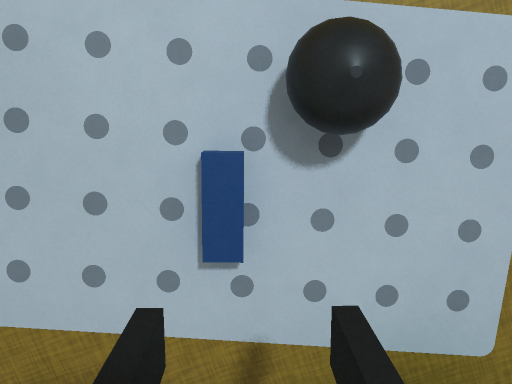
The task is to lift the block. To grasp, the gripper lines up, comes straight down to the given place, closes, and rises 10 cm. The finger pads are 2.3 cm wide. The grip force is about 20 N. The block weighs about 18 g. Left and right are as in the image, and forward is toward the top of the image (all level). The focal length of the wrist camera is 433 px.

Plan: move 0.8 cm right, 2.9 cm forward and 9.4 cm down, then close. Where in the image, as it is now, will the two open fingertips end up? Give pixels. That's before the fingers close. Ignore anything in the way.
[209, 206] and [314, 205]

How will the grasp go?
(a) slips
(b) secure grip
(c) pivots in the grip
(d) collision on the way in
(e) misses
d

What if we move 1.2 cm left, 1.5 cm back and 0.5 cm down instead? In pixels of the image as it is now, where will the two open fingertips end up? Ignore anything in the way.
[136, 367] and [294, 365]

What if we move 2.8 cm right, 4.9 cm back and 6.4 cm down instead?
[243, 362] and [356, 361]

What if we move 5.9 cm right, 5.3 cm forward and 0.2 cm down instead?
[331, 190] and [501, 189]

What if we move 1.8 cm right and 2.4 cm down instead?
[218, 306] and [361, 305]

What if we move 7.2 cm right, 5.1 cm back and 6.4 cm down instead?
[326, 363] and [438, 361]

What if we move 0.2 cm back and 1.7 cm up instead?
[155, 367] and [340, 364]

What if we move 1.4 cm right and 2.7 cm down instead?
[209, 304] and [350, 302]
